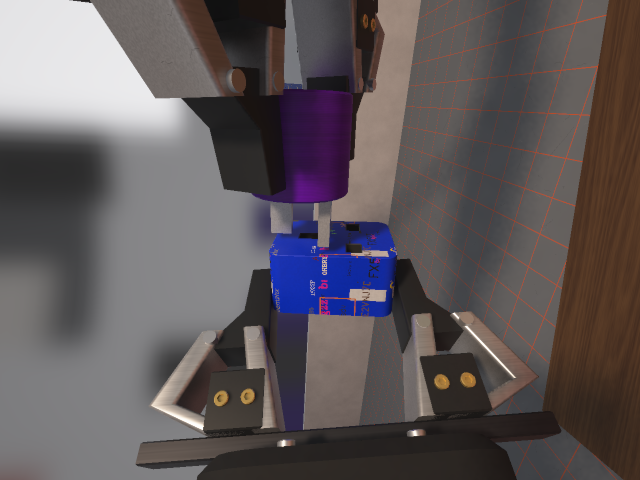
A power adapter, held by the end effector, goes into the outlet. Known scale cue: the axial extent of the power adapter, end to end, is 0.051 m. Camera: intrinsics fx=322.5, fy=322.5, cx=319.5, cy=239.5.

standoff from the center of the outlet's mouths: 2.4 mm
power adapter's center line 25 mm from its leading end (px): (301, 169)
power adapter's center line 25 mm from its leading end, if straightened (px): (299, 169)
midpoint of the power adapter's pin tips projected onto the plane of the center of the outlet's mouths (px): (301, 238)
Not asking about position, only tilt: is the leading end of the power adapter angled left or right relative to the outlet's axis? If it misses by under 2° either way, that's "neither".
neither
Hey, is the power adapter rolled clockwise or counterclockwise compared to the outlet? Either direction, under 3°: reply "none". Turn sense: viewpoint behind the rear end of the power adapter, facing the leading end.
none
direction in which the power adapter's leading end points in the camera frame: [-0.02, 0.93, 0.36]
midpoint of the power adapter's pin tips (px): (301, 233)
